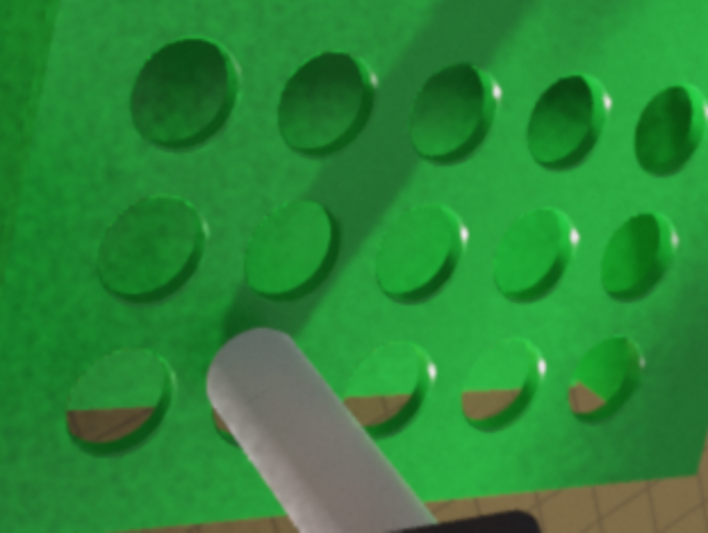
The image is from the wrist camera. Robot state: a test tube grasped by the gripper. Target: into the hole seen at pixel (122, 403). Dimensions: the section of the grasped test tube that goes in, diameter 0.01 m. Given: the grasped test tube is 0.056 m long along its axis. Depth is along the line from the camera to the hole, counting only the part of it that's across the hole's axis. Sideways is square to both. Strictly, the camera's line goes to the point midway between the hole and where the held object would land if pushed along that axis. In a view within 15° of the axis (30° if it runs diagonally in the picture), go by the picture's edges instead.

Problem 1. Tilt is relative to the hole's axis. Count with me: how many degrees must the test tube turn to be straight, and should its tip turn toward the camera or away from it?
7.4 degrees, away from the camera.

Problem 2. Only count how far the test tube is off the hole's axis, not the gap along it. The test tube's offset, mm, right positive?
11.4 mm

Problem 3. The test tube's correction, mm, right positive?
-11.4 mm
